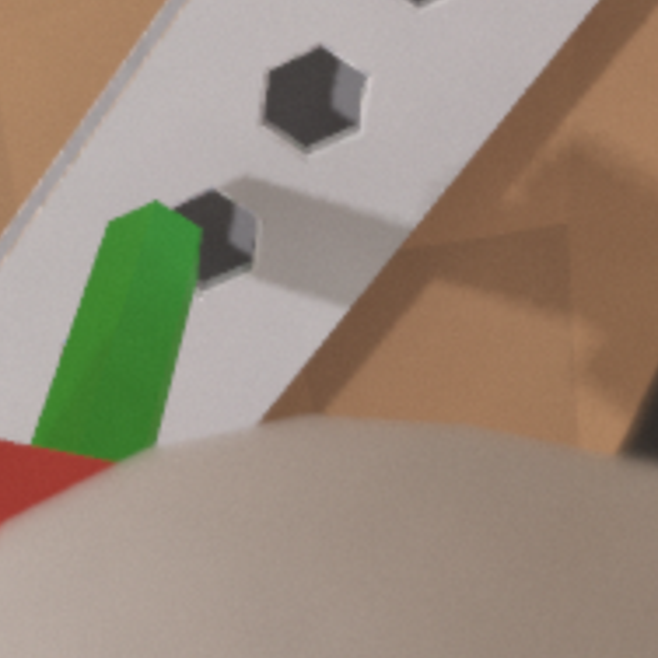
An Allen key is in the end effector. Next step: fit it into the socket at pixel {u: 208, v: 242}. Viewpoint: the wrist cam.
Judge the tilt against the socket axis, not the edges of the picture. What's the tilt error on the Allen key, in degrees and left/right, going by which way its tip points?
4° right
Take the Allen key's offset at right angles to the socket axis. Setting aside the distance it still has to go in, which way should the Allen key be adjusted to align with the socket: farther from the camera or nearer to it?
Farther
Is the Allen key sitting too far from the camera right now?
No
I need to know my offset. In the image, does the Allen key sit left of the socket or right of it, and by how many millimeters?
Left of it, 5 mm
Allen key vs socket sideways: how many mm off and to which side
5 mm, left
